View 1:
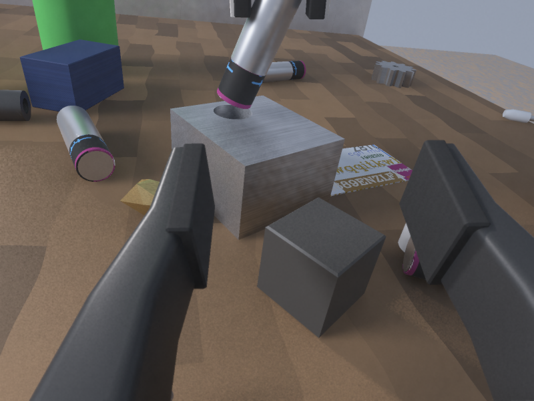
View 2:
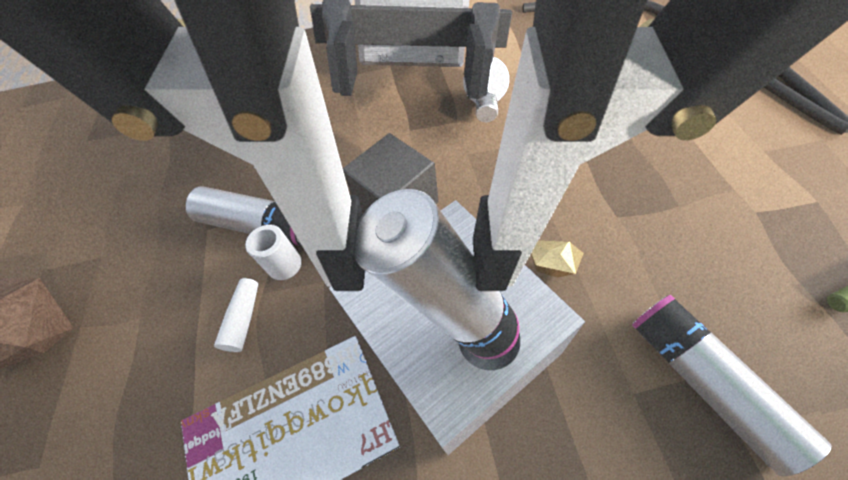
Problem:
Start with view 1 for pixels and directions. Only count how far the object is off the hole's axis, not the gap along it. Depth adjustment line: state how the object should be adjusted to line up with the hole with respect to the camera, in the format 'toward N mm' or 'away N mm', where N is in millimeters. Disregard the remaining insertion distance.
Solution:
away 1.0 mm
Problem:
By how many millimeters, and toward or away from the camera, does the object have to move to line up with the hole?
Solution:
1.0 mm away from the camera.
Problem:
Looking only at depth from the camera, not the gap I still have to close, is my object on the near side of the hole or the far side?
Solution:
It's on the near side.
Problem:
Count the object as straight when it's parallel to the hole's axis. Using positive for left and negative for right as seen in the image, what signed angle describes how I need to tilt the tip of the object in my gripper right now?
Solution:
-20°
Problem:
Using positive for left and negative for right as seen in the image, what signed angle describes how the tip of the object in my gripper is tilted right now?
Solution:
20°
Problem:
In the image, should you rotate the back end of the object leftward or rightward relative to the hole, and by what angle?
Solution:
Leftward, 20°
